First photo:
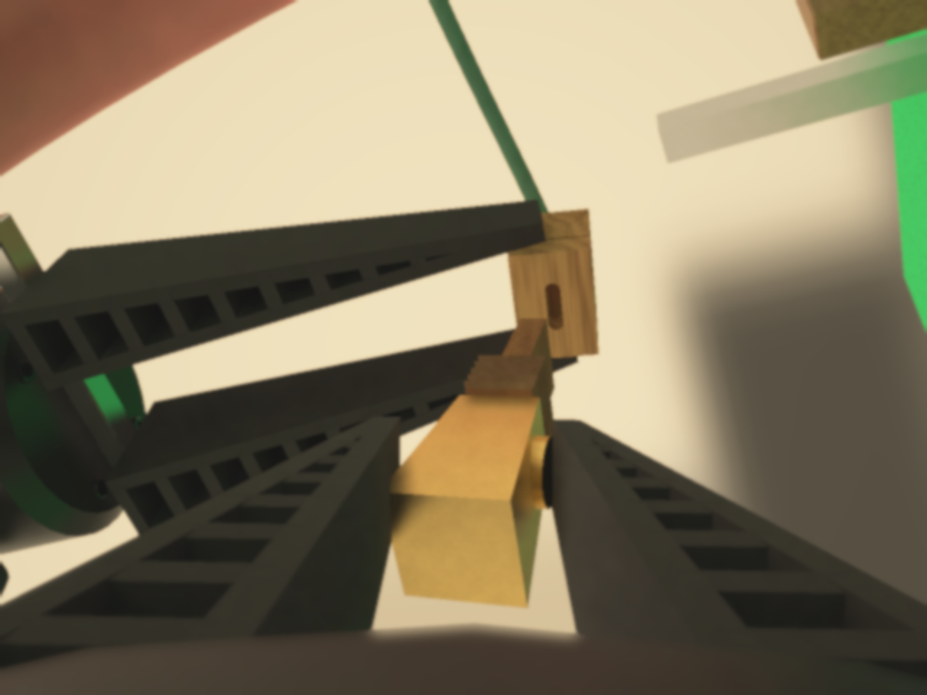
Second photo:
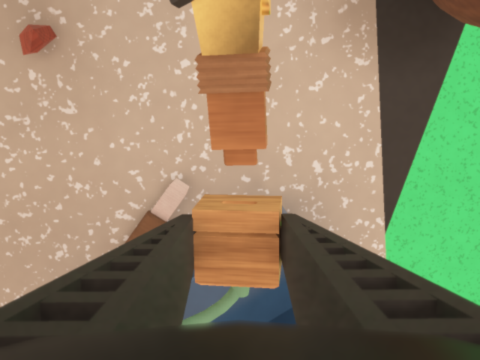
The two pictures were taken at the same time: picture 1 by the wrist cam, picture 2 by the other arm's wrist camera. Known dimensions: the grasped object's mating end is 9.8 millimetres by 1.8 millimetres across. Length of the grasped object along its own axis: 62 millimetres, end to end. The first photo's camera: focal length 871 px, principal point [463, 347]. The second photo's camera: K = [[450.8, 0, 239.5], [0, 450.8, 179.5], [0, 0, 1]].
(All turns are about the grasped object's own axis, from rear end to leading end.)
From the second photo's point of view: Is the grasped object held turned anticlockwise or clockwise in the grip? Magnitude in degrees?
anticlockwise, 9°
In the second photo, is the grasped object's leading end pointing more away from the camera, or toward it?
away
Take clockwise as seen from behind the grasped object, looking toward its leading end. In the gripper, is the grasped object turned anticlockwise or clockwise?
anticlockwise
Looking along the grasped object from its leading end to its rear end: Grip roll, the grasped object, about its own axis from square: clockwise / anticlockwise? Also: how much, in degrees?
clockwise, 9°
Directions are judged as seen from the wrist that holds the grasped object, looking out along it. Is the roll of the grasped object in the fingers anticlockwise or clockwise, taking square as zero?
anticlockwise
